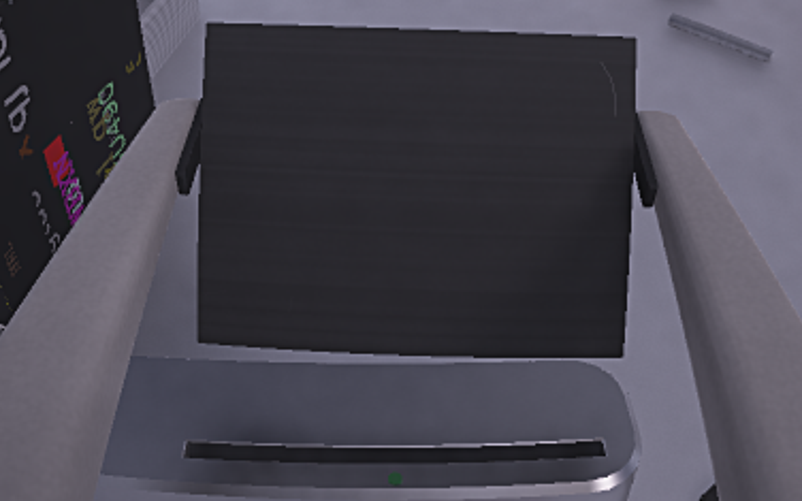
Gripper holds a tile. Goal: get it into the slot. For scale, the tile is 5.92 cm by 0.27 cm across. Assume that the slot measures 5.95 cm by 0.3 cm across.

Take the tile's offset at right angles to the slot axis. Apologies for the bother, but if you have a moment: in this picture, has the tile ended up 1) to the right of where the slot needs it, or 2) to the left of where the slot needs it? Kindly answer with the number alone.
1
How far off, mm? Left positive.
-2.0 mm
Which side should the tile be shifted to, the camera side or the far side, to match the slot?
The camera side, 8.5 mm.
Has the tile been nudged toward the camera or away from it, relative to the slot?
Away from it
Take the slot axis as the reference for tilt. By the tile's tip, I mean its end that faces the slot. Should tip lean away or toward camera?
away
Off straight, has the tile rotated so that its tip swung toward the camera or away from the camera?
Toward the camera
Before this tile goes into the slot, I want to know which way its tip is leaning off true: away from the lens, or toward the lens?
Toward the lens
